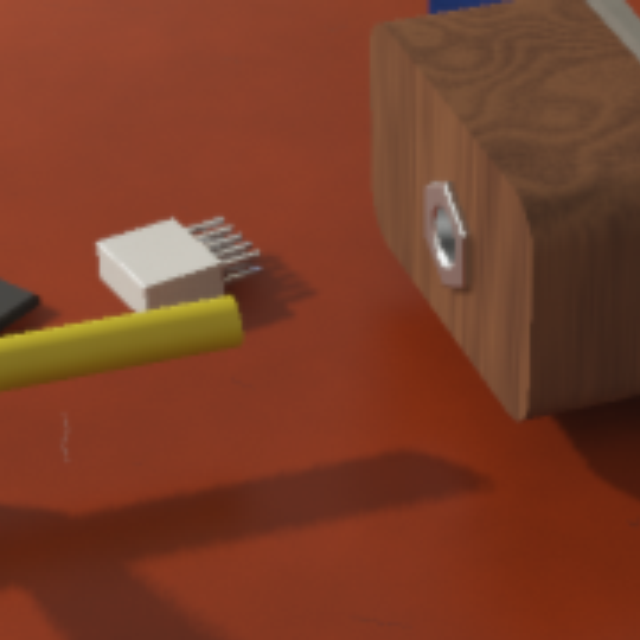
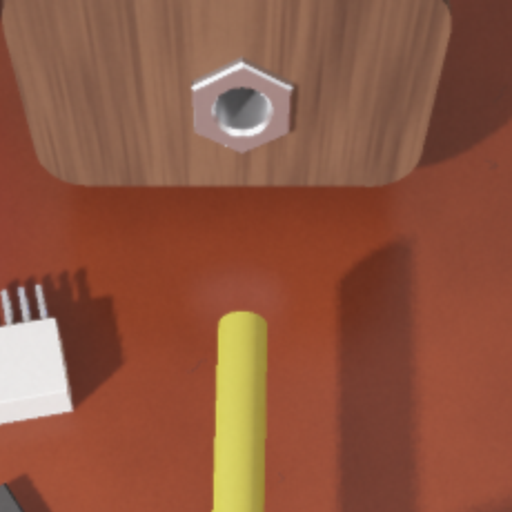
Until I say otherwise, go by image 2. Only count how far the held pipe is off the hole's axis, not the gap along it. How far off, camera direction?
9 mm too far from the camera.
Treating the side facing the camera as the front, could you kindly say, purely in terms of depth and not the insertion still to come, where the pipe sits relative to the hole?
Behind it
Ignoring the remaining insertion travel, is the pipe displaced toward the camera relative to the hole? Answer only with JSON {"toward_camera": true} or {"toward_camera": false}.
{"toward_camera": false}
